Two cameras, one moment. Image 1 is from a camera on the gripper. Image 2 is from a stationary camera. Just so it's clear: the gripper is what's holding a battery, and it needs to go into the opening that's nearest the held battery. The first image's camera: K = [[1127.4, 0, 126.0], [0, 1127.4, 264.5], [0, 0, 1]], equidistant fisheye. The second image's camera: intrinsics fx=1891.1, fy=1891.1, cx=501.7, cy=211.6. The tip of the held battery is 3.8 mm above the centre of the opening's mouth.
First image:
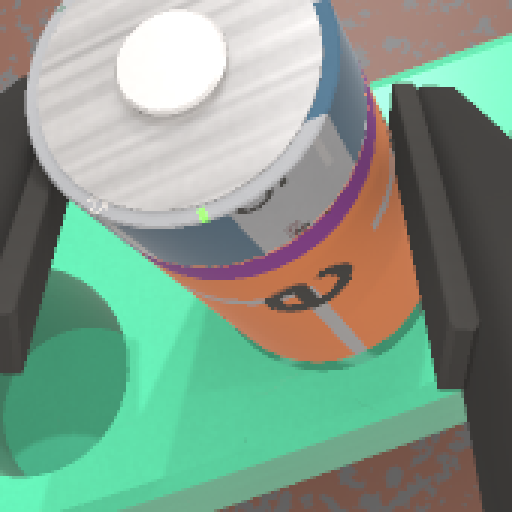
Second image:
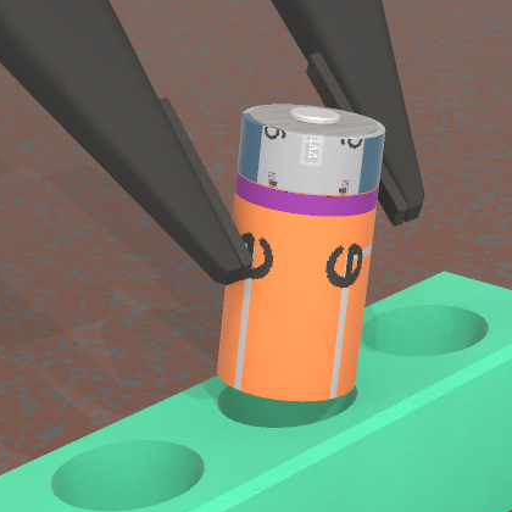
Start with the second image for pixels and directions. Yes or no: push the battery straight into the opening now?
No. Swing the battery's back end 10.0° left and 4.1° to the near side, pivoting on its tip. Then guide it straight in.
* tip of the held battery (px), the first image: [322, 253]
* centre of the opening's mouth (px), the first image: [323, 262]
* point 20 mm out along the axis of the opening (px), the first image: [316, 207]
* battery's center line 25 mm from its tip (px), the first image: [263, 179]
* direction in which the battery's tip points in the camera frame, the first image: [0.38, 0.28, 0.88]
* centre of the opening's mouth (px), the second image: [287, 396]
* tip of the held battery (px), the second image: [286, 378]
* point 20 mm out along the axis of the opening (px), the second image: [280, 298]
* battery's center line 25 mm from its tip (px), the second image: [300, 251]
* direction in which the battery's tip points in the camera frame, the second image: [-0.13, 0.96, 0.25]
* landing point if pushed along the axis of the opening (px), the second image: [287, 396]
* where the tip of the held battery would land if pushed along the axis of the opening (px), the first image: [323, 262]
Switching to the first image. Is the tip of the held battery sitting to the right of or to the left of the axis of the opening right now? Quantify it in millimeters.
0.0 mm
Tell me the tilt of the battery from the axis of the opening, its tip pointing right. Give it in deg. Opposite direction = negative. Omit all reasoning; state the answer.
+10.7
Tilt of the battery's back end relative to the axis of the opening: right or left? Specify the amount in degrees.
10.7° left
